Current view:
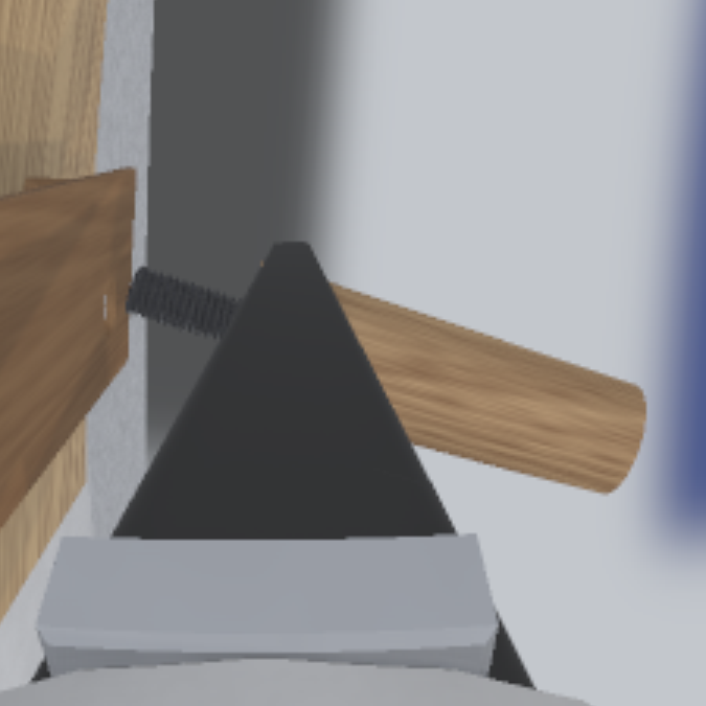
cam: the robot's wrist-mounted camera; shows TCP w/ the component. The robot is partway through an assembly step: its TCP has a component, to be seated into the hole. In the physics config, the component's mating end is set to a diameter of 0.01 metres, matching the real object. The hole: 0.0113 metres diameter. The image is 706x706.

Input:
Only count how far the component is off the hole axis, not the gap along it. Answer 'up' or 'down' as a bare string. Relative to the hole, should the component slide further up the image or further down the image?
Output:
down
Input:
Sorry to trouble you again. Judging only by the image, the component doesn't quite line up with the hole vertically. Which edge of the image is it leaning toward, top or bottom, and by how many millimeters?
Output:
Top, 4.0 mm
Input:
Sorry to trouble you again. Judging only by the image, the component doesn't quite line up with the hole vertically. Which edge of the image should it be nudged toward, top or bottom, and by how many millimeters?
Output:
Bottom, 4.0 mm
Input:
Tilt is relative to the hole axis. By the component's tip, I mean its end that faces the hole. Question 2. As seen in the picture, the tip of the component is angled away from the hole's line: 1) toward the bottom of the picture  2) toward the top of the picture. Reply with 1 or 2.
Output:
2
